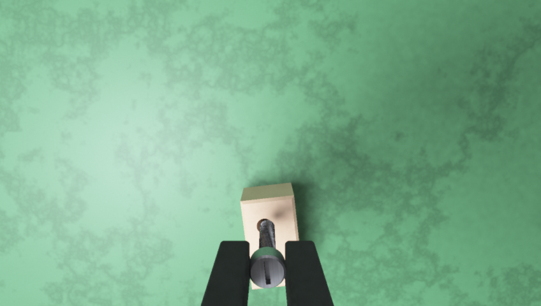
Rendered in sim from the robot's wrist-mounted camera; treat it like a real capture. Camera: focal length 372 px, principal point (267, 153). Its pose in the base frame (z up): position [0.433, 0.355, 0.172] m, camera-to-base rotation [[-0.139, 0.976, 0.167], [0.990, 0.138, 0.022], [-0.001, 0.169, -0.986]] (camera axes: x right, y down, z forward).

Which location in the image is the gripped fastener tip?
(267, 226)
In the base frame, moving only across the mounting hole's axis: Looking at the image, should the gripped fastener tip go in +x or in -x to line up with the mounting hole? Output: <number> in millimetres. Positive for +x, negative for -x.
3.2
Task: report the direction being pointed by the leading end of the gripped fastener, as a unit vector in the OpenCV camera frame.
[0.00, -0.21, 0.98]
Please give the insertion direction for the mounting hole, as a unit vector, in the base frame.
[0.00, 0.00, -1.00]
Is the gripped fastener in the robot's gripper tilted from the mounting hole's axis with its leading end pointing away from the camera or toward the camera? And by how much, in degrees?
Toward, 3°
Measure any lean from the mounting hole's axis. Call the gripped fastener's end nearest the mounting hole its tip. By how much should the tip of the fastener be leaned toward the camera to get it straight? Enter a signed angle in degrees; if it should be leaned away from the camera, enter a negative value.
-3°
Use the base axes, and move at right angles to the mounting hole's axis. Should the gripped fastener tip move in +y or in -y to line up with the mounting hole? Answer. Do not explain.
-y
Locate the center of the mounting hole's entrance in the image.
(264, 226)
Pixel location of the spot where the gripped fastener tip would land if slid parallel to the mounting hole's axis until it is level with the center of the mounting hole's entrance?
(267, 219)
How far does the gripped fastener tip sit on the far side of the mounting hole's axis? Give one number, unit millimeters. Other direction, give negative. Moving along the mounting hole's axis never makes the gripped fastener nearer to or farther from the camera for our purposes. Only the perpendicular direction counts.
-3.1
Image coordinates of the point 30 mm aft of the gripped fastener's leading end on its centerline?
(267, 265)
